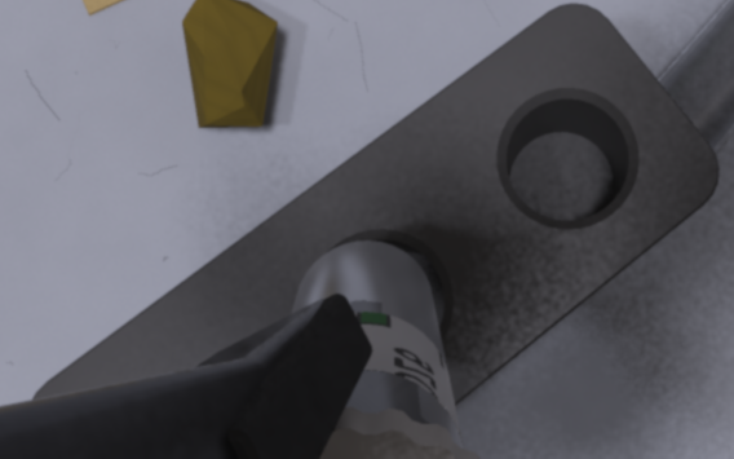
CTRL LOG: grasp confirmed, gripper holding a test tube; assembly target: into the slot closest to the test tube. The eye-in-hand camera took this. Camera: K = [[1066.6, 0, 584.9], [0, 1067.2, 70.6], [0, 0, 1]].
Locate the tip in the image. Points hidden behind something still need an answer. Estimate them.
[364, 306]

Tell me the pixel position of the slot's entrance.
[378, 303]

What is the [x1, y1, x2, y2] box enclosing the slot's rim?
[313, 238, 443, 370]

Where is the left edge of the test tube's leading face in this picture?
[302, 308]

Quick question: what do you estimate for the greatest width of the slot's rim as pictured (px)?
134 px

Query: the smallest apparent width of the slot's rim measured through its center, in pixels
127 px

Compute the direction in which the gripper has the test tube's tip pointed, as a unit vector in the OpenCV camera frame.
[-0.19, -0.05, 0.98]

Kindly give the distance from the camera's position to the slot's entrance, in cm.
22.4 cm

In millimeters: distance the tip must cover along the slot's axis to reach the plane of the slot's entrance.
Can't tell exactly when looking along the axis: about 13 to 36 mm. A look from the side would settle it.

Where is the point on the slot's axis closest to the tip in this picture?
[361, 302]

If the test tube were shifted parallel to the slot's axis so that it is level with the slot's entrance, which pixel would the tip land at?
[381, 307]

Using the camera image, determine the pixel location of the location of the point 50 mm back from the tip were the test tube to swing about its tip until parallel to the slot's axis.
[310, 301]

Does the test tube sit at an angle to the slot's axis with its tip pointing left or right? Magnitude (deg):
left, 8 degrees

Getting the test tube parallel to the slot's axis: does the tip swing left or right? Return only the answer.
right

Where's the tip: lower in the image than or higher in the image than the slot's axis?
lower

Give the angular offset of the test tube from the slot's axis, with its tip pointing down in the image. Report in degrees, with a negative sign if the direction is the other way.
-16

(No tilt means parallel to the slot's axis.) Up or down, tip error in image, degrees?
Up 16°
